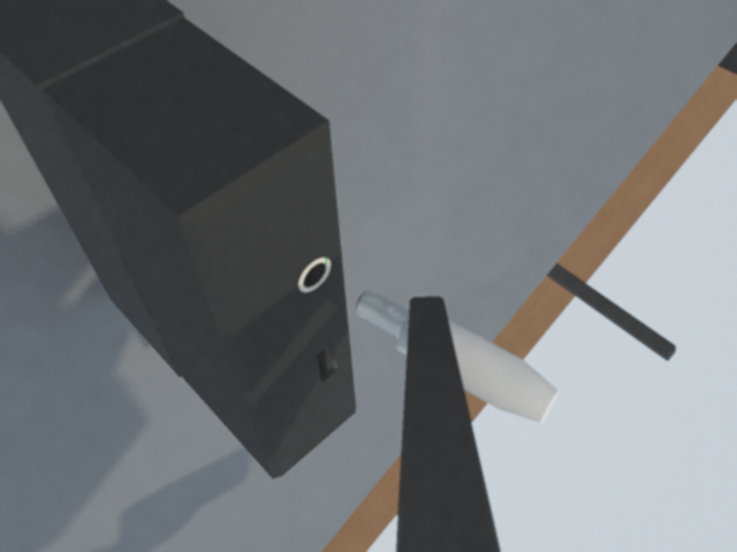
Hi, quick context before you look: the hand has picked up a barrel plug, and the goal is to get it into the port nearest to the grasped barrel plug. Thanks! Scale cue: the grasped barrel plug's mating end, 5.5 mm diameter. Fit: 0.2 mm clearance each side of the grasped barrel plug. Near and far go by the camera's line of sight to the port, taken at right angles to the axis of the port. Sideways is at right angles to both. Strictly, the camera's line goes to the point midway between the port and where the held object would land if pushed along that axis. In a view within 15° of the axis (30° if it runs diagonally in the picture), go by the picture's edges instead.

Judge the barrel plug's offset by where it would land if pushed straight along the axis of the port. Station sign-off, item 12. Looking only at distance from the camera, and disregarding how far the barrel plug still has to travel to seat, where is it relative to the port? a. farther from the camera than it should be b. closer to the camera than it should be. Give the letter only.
a
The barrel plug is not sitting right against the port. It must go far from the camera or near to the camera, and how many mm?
Near to the camera, by 3.9 mm.
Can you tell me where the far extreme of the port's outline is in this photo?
(320,280)
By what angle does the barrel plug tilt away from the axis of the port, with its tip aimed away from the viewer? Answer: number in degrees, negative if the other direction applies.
-3.4
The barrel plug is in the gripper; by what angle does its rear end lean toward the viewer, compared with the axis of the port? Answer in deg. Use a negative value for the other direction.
-3.4
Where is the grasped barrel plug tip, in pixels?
(361,300)
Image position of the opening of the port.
(314,275)
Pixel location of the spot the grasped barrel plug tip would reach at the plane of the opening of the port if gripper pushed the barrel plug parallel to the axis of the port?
(330,273)
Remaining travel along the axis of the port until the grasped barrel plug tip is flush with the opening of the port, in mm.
8.9 mm
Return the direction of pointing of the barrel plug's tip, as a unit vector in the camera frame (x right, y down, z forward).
[-0.81, -0.44, 0.40]
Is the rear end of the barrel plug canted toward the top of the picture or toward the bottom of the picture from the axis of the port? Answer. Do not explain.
Up
